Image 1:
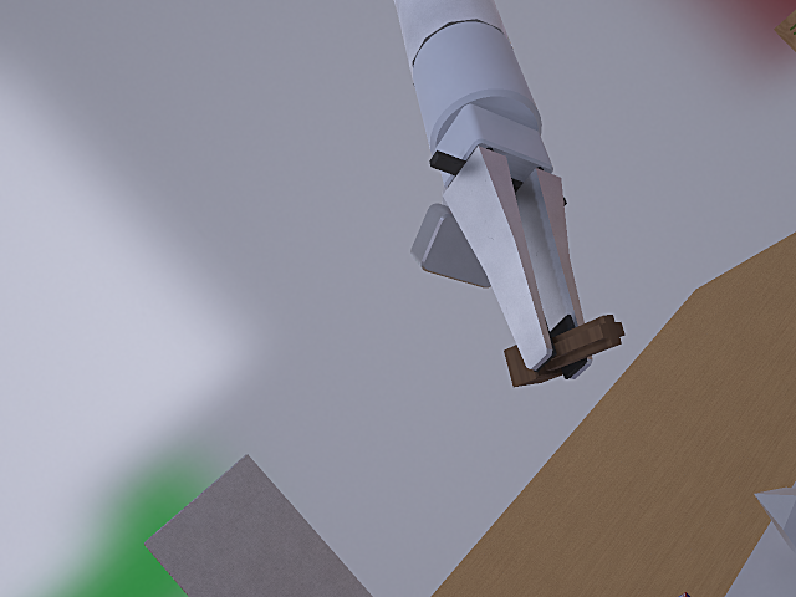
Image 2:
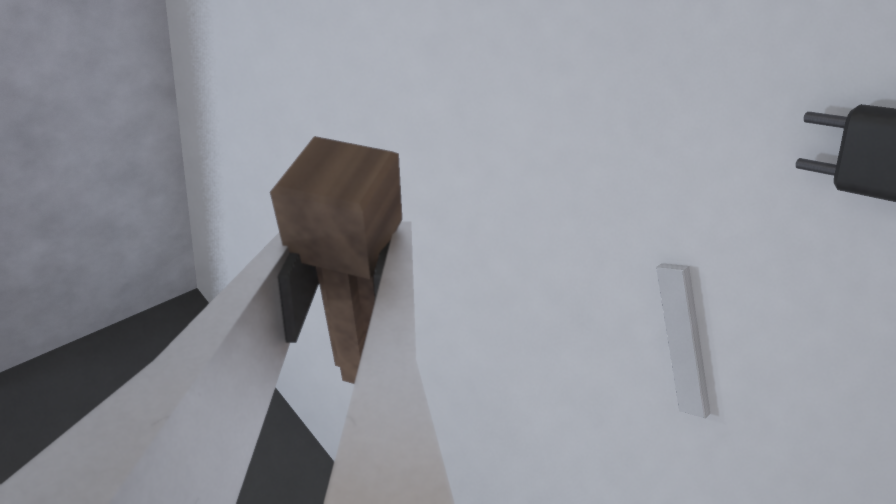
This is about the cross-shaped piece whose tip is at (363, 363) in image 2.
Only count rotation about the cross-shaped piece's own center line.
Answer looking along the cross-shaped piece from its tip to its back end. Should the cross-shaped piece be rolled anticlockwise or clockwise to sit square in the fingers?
Clockwise
